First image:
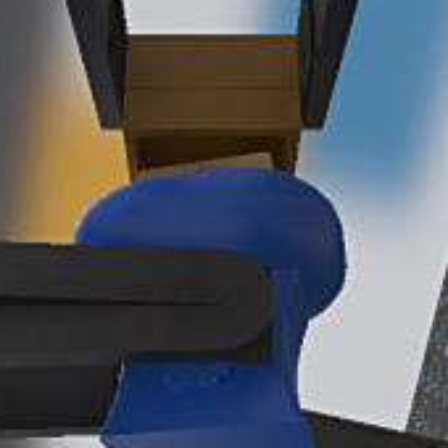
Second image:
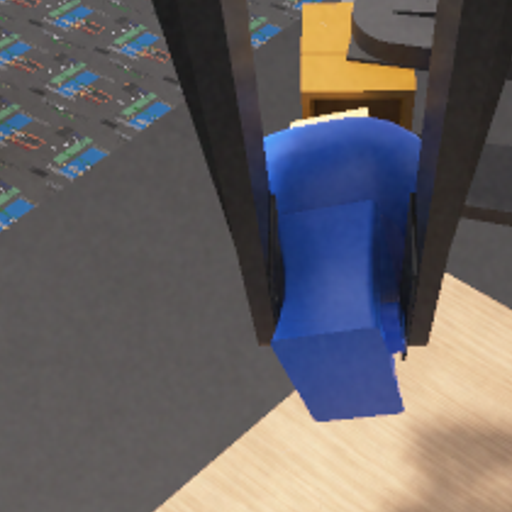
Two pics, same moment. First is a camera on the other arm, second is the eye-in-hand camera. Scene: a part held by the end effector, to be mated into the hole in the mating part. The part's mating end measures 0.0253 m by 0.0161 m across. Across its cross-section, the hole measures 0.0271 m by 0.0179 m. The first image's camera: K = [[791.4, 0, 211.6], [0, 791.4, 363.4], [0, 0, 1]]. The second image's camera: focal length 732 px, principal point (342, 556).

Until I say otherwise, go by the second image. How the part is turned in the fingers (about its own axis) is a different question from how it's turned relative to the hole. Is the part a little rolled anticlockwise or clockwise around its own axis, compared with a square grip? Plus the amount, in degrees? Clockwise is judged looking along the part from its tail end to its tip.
anticlockwise, 12.6 deg
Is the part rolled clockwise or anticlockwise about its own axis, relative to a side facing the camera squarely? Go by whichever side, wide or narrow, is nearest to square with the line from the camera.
anticlockwise
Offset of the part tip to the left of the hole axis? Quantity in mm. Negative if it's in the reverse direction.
3.2
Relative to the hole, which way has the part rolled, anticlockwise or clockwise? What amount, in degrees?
anticlockwise, 12.6 deg
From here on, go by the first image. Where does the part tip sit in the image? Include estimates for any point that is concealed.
(212, 186)
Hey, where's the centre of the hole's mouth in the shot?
(212, 170)
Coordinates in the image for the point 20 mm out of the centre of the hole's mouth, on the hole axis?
(212, 259)
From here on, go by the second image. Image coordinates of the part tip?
(342, 160)
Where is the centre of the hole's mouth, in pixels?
(356, 155)
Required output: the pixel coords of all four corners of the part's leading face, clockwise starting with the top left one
(293, 121), (366, 107), (386, 195), (322, 206)
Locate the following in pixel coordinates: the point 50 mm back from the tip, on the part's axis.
(343, 363)
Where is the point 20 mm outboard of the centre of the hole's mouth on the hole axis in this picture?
(357, 231)
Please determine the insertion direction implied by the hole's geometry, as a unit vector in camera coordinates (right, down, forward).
[0.00, -0.96, 0.28]
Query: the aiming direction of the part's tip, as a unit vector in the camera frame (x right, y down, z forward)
[0.00, -0.96, 0.28]
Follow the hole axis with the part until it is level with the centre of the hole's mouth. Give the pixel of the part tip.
(342, 155)
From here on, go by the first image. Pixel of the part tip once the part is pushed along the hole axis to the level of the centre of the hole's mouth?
(212, 181)
